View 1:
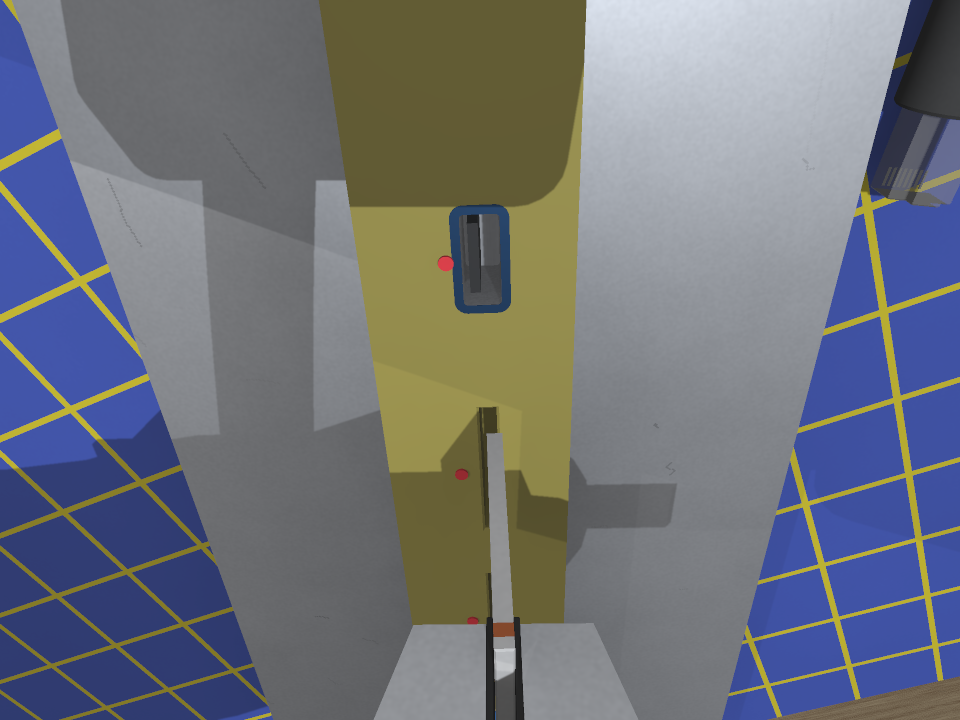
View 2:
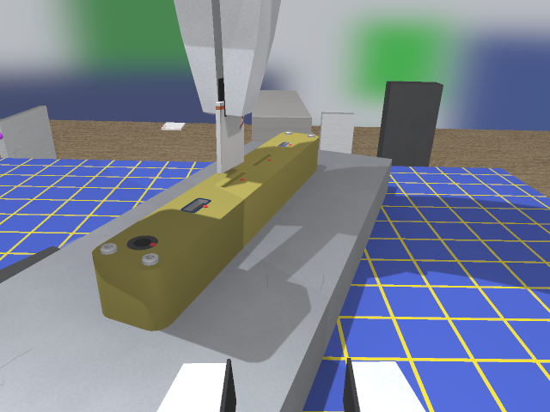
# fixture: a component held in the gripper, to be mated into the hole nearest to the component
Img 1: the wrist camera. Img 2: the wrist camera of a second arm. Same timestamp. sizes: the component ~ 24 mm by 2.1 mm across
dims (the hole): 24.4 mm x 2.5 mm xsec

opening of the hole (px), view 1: [490, 472]
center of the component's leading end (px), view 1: [495, 494]
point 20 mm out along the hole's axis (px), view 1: [492, 577]
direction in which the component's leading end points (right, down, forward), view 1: [-0.01, -0.58, 0.81]
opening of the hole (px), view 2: [234, 178]
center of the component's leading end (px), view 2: [231, 167]
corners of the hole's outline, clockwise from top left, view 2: [220, 186], [242, 171], [247, 171], [224, 187]
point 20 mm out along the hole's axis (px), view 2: [233, 139]
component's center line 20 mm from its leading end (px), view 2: [230, 126]
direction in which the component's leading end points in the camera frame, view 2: [-0.03, 0.93, 0.36]
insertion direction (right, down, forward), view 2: [-0.02, 0.91, 0.40]
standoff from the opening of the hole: 6.2 mm
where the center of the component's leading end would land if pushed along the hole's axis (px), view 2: [231, 179]
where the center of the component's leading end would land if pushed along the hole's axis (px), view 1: [495, 466]

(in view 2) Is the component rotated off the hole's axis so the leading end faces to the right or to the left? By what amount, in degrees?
0°

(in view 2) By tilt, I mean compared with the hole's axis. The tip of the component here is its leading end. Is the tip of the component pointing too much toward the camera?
Yes

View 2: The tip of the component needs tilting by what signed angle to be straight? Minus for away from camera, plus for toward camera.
-3°

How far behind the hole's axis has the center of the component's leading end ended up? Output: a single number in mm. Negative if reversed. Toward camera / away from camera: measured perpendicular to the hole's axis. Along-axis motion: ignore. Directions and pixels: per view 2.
-0.8

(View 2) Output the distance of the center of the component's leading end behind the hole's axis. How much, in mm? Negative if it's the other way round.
-0.8

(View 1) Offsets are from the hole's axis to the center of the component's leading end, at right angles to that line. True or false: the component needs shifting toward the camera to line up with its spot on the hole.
False
